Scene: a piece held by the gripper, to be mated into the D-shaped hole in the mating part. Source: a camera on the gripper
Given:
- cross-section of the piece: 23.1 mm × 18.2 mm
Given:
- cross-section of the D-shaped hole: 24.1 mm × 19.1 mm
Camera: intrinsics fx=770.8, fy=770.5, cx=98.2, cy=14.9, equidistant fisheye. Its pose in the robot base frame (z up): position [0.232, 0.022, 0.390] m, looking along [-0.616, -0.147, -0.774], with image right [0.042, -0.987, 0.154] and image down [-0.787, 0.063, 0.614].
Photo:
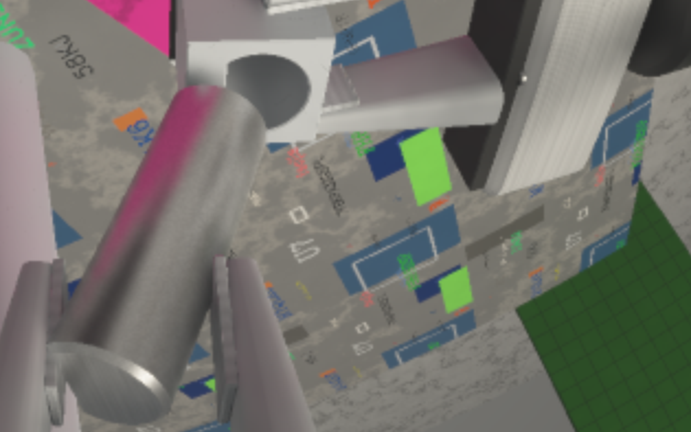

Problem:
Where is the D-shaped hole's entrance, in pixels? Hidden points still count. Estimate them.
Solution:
[256, 96]

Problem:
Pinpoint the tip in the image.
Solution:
[215, 124]

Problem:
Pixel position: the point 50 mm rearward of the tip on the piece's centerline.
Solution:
[136, 307]

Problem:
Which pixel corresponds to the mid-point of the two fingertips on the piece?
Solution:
[139, 280]

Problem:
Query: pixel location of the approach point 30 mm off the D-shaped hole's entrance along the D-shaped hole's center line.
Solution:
[275, 203]

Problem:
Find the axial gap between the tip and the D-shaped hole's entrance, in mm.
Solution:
7.3 mm

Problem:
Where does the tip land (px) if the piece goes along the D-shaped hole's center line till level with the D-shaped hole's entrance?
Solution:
[212, 101]

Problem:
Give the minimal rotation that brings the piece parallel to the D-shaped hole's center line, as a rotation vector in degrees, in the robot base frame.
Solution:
[21, -3, 0]

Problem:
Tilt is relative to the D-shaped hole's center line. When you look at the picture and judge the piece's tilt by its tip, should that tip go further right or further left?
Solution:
The tip should go further left.

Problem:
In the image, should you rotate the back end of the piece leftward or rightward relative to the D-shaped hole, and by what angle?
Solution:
Rightward, 19°

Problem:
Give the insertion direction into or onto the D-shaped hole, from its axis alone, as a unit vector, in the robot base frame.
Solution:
[0.00, -0.17, -0.98]

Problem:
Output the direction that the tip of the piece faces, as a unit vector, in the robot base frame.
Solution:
[-0.05, -0.51, -0.86]

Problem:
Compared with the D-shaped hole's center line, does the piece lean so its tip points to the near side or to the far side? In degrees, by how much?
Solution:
far side, 9 degrees

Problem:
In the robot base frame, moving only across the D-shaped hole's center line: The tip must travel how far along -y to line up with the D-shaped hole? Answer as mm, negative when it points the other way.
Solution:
9.4

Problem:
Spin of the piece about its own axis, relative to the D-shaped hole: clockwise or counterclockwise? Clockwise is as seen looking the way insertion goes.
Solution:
counterclockwise
